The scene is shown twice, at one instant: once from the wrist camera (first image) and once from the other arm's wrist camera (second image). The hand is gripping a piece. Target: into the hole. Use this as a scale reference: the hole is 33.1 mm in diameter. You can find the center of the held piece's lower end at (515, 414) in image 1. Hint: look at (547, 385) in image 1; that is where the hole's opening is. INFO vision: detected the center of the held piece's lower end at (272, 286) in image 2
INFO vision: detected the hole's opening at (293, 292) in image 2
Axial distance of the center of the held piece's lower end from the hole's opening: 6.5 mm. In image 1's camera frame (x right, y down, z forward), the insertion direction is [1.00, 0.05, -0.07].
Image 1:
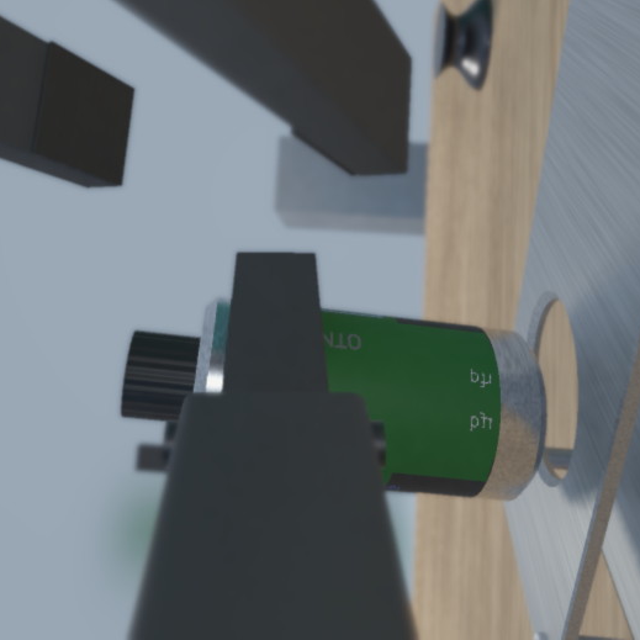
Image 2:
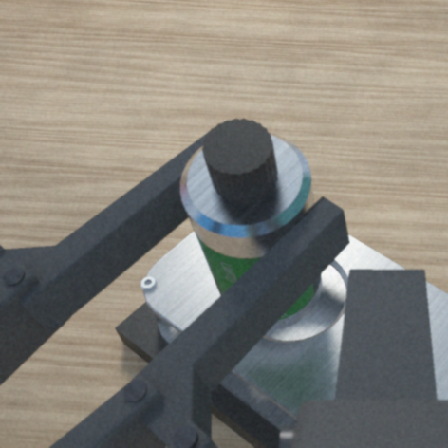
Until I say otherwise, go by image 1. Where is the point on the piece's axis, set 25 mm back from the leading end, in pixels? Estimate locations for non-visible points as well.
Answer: (384, 400)
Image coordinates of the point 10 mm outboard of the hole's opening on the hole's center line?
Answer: (494, 382)
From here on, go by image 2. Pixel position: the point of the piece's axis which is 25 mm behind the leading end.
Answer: (262, 247)
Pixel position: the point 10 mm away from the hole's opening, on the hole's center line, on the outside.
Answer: (289, 273)
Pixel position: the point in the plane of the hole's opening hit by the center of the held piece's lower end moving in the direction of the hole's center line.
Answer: (275, 298)
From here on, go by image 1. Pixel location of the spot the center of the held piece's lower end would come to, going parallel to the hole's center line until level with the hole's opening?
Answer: (551, 416)
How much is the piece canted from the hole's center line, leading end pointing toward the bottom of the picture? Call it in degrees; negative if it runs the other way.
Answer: 2
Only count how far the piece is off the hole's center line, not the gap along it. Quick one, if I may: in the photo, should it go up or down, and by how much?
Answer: Up, 5.5 mm
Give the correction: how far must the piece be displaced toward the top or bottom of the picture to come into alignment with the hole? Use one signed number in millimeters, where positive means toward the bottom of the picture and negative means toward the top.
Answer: -5.5 mm
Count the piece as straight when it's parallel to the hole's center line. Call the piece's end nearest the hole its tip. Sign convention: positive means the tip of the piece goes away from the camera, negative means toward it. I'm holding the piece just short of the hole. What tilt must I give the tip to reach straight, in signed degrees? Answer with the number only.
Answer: -10
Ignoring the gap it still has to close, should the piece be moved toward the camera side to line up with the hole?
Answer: No
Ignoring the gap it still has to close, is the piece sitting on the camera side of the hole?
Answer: Yes
